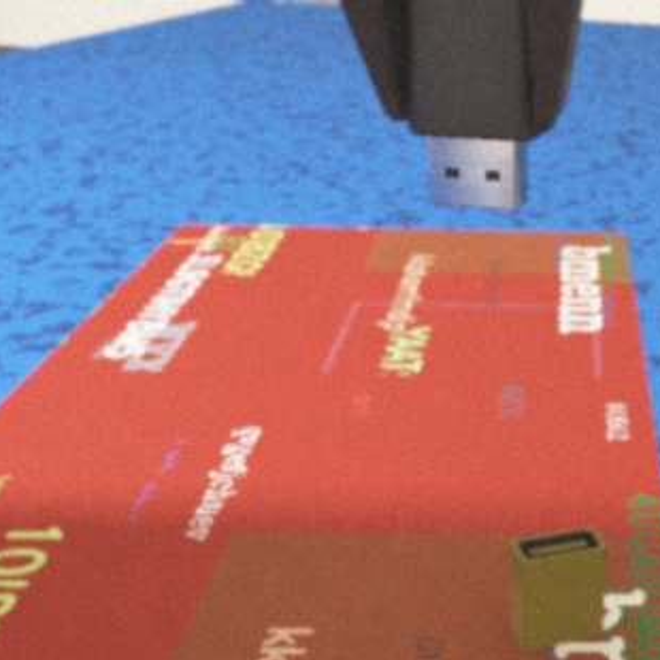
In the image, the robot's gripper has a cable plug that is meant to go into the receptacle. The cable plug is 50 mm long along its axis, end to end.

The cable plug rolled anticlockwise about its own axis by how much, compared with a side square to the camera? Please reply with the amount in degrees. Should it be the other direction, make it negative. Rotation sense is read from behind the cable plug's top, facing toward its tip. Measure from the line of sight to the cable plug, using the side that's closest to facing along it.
-19
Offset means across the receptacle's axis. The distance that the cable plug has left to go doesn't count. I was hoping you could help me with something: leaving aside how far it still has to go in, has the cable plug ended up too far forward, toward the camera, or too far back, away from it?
forward
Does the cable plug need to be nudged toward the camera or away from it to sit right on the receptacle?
Away from it
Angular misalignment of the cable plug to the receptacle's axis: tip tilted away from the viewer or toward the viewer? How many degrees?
toward, 3°
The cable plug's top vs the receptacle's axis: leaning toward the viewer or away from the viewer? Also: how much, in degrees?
away, 3°
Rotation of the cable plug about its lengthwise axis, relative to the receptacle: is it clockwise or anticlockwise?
clockwise
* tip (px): [479, 203]
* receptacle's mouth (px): [558, 544]
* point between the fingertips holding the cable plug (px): [477, 113]
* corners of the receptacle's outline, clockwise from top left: [518, 542], [589, 530], [599, 546], [527, 558]
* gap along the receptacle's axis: 76 mm
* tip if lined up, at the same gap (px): [563, 184]
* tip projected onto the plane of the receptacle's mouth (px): [489, 577]
